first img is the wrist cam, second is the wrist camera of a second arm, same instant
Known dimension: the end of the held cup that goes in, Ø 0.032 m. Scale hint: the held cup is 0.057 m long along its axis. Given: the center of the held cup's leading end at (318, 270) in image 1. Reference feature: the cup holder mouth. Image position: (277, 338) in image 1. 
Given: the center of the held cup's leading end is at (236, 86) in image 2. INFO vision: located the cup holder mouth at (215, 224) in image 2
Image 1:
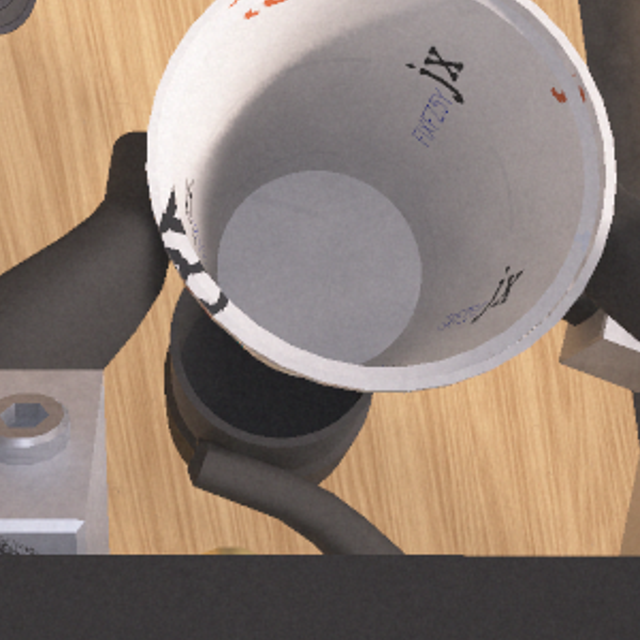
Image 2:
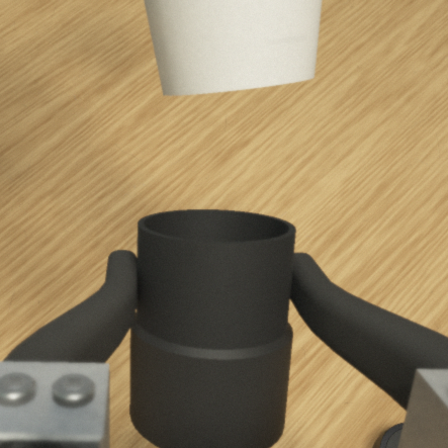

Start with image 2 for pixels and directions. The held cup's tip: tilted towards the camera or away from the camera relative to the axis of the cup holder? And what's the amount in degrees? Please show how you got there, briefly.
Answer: If it were straight, the held cup would be seen about 91° from end-on
It's seen about 87° from end-on
Its rear end leans 91 - 87 = 4° towards the camera, so its tip points away from the camera
So: away, 4°
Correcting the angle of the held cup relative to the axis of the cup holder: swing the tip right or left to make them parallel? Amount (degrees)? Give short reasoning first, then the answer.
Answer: Tip at (236, 86)
10 mm back along its center line: (233, 36)
If it were straight, that would be at (239, 36)
The difference has a component of 5.5 px left
At about 4.81 px/mm, that's 5.5 / 4.81 = 1.1 mm
Its rear end leans asin(1.1 / 10) = 6° that way, so its tip points right
So: left, 6°
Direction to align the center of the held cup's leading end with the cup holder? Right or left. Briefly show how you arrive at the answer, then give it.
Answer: Tip at (236, 86), cup holder at (215, 224)
Gap along the axis ≈ 31.3 mm
Pushed straight in, it lands at (228, 227)
Its miss has a component of 13.4 px right
Scale that way ≈ 4.31 px/mm
Offset = 13.4 / 4.31 = 3.1 mm
So: left
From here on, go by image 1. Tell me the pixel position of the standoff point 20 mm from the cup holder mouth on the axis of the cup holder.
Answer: (286, 302)
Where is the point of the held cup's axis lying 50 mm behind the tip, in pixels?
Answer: (369, 174)
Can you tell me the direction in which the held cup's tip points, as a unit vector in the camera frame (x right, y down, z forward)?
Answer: [0.00, 0.28, 0.96]
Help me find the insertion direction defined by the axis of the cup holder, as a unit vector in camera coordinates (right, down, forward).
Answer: [0.00, 0.40, 0.92]
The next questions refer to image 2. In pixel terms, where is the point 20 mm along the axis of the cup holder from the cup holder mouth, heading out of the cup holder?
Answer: (219, 138)
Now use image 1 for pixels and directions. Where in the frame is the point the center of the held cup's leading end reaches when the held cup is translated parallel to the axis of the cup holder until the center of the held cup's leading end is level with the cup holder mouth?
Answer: (299, 330)
